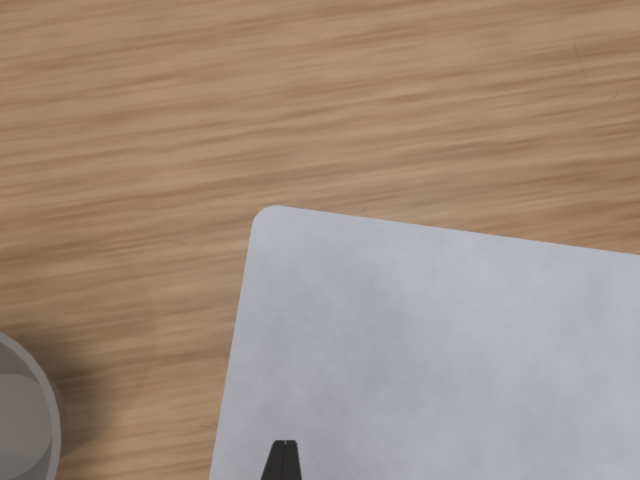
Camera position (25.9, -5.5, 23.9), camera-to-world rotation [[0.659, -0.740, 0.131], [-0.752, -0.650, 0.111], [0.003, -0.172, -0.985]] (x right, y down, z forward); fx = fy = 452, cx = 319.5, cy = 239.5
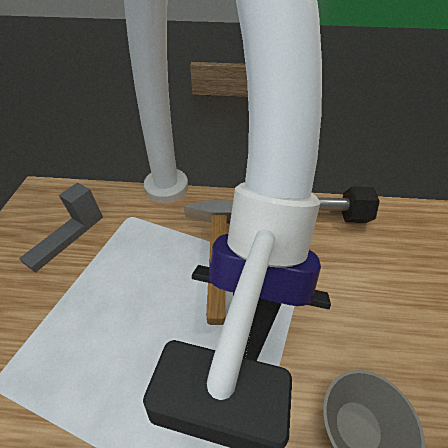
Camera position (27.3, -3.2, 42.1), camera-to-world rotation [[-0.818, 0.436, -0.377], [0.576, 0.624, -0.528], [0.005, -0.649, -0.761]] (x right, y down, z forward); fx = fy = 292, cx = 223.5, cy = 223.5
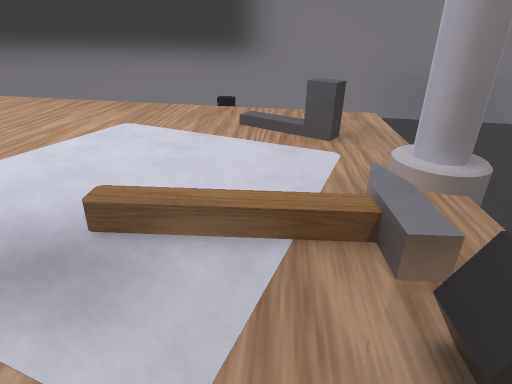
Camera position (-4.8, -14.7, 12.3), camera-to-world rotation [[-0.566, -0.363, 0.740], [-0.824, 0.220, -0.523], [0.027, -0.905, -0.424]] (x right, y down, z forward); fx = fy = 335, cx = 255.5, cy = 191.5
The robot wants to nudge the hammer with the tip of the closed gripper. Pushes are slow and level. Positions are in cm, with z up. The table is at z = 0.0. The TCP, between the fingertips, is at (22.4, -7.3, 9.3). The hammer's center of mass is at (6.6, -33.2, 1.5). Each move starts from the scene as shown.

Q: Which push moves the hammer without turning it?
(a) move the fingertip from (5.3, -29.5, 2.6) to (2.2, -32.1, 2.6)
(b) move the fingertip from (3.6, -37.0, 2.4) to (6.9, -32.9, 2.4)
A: (b)

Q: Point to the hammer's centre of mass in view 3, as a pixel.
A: (381, 216)
